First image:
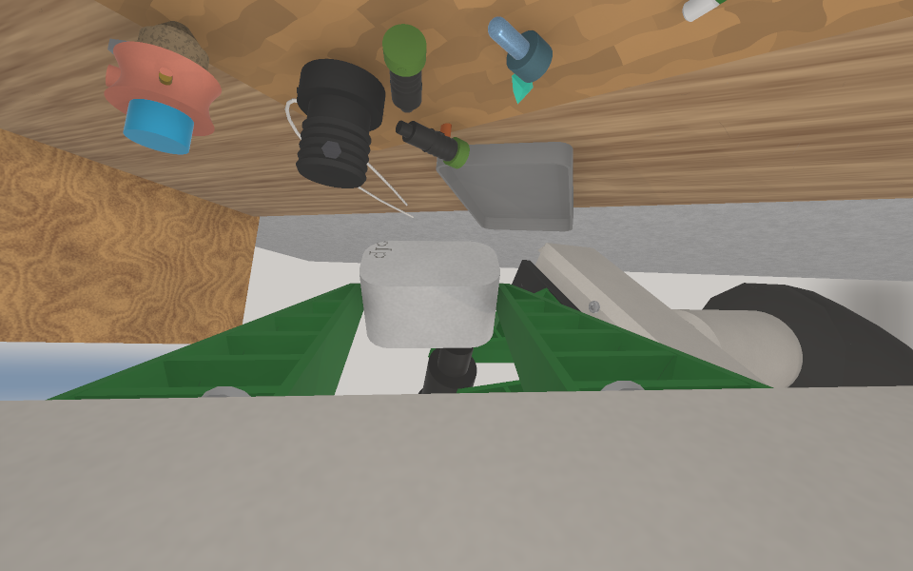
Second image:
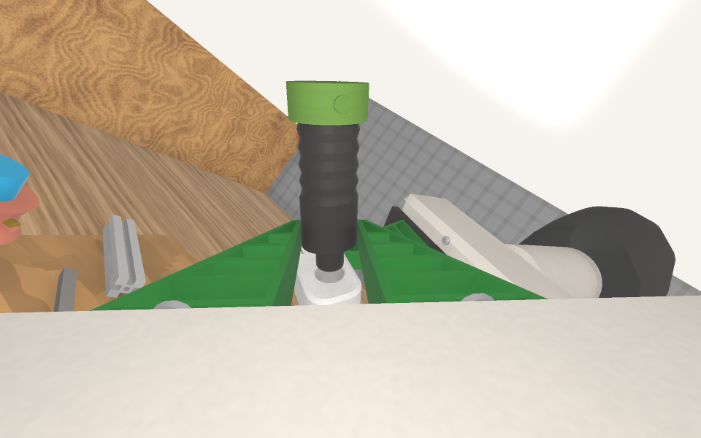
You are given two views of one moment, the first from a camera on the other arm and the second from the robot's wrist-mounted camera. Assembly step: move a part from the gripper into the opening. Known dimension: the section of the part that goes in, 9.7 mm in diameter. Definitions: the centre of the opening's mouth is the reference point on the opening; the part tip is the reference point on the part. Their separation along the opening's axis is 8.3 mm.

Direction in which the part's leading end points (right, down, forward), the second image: [-0.02, 0.91, 0.42]
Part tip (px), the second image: (329, 264)
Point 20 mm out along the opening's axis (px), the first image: (441, 374)
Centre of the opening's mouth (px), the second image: (329, 271)
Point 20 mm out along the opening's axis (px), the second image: (329, 229)
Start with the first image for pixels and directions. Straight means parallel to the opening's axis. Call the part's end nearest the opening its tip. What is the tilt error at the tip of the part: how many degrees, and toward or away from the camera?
3.3° away from the camera
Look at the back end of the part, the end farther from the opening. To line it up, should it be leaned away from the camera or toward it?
Away
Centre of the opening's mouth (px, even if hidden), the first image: (442, 327)
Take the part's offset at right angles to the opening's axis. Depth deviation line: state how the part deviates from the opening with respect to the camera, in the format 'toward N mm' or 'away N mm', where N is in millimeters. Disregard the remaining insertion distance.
away 2 mm
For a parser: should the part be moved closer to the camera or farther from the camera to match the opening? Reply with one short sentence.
It should be moved closer to the camera.
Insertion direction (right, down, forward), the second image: [-0.03, 0.83, 0.56]
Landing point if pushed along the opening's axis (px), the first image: (459, 323)
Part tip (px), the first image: (457, 344)
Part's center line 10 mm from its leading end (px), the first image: (452, 368)
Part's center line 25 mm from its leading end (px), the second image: (329, 198)
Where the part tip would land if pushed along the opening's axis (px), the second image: (330, 281)
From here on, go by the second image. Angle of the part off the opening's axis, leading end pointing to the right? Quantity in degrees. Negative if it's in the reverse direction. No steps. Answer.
+0.1
